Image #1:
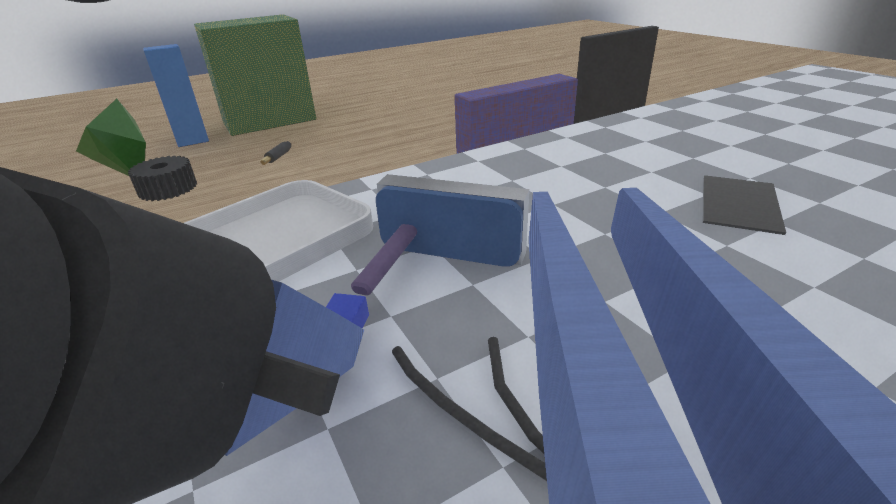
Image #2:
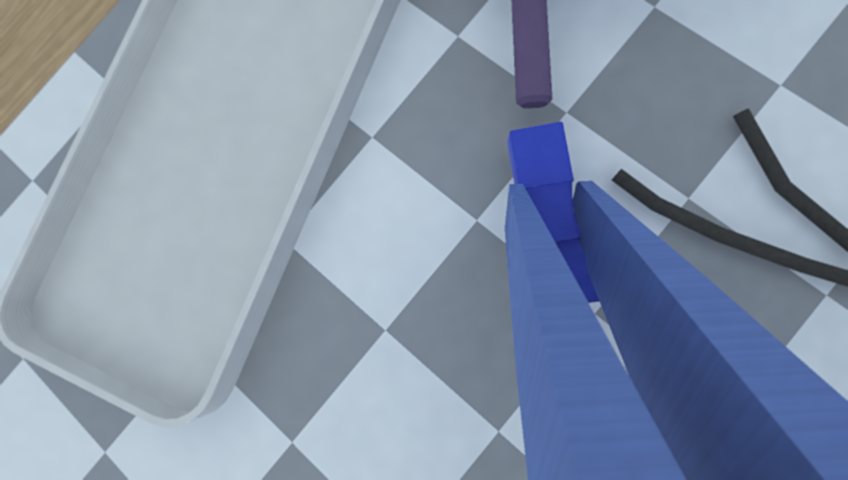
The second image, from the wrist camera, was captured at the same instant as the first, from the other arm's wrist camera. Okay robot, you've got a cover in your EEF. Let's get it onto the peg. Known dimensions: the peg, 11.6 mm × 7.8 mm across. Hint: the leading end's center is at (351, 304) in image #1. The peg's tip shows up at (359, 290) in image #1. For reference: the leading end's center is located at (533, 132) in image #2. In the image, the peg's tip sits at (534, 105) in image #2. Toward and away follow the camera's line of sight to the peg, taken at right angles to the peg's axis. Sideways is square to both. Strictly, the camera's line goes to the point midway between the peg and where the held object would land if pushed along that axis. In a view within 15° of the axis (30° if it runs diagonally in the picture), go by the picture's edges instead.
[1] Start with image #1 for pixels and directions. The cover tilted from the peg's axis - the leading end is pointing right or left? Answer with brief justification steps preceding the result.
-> Leading end at (351, 304)
10 mm back along its center line: (344, 317)
If it were straight, that would be at (341, 316)
The difference has a component of 2.6 px right
At about 2.1 px/mm, that's 2.6 / 2.1 = 1.2 mm
Its back end leans asin(1.2 / 10) = 7° that way, so its leading end points left
So: left
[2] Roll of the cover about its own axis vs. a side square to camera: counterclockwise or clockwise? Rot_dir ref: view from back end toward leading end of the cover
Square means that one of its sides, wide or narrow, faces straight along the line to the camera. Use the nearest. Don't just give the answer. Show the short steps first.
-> Across its leading end, its midline runs from (336, 302) to (367, 305)
Square to the camera, that would run from (336, 296) to (366, 312)
So it's rolled about 31° counterclockwise
So: counterclockwise
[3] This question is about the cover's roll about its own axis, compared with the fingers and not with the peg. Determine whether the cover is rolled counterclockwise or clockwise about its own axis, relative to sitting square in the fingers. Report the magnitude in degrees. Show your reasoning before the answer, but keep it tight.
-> Across its leading end, its midline runs from (336, 302) to (367, 305)
Square in the fingers, that would run from (335, 300) to (368, 307)
So it's rolled about 8° counterclockwise
So: counterclockwise, 8 degrees
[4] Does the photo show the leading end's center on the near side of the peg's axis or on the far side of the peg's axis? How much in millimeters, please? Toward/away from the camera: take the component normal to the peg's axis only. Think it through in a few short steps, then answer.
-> Image #1: leading end at (351, 304), peg at (359, 290)
Image #2: leading end at (533, 132), peg at (534, 105)
Let g be the gap along the axis, d the offset away from image #1's camera, and s the offset to the right in image #1
s ≈ 1.3 mm
In image #1 it looks 7.6 mm out along the axis: 0.74 g + 0.67 d = 7.6
In image #2 it looks -0.7 mm across the axis (right is positive): -0.71 d + 0.7 s = -0.7
Solving: g = 8.2 mm, d = 2.3 mm
So: far side, 2.3 mm
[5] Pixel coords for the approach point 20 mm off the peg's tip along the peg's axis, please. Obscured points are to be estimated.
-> (339, 315)
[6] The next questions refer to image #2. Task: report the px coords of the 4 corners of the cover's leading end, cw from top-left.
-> (509, 130), (563, 120), (556, 134), (506, 143)
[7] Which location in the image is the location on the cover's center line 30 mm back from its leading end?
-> (550, 222)
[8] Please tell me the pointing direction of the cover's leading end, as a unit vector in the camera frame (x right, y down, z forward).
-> [-0.14, -0.98, 0.12]
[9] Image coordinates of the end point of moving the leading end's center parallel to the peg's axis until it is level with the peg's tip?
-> (532, 108)
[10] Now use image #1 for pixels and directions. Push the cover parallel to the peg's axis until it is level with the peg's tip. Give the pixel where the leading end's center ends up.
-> (359, 294)
